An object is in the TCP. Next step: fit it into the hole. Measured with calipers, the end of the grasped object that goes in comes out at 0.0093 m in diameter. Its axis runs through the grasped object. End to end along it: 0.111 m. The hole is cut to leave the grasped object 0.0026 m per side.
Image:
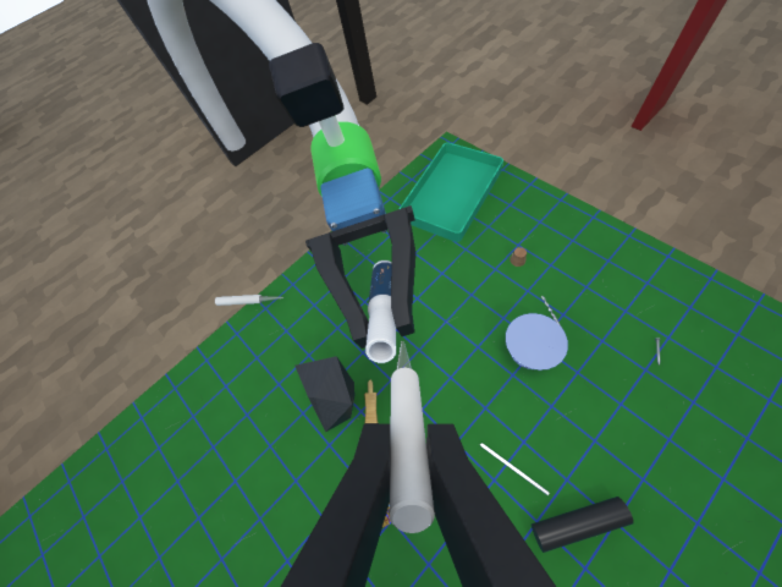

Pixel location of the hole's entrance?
(380, 351)

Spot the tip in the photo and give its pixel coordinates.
(402, 342)

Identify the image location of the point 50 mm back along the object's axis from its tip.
(405, 393)

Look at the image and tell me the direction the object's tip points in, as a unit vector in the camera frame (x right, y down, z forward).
[0.01, -0.33, 0.94]

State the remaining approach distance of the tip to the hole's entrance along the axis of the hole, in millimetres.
1.7 mm

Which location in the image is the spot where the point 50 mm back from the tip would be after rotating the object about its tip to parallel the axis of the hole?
(405, 407)

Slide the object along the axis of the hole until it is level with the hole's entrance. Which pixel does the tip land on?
(402, 340)

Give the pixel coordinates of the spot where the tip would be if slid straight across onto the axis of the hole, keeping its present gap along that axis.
(380, 353)

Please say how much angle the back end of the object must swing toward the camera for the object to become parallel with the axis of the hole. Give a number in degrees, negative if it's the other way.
-9

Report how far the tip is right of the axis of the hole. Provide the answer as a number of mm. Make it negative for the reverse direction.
13.2

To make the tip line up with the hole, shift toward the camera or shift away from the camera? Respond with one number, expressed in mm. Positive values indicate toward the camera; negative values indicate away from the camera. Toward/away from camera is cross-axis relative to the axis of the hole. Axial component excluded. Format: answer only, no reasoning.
-8.1

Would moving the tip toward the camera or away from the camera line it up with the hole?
Away
